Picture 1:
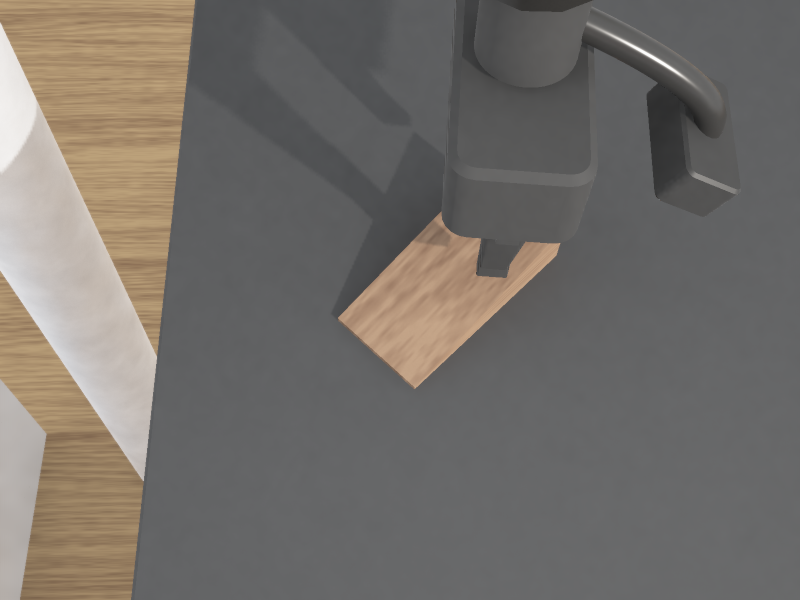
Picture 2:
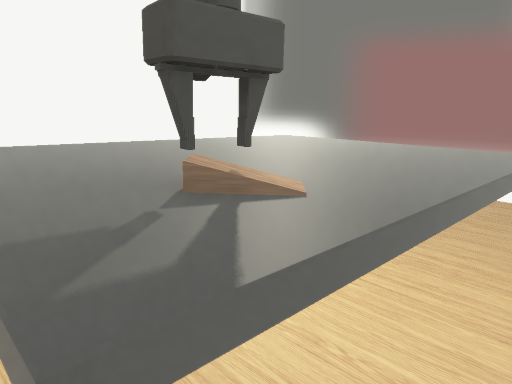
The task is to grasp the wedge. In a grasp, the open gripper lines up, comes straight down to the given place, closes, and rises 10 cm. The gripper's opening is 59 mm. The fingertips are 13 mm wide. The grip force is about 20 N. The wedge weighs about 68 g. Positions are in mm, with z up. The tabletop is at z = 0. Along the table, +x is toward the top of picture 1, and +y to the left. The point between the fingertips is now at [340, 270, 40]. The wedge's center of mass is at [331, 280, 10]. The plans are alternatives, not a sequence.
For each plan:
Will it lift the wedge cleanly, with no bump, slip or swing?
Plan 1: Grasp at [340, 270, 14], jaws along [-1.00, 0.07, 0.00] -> No
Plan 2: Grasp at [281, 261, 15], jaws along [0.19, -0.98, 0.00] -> No
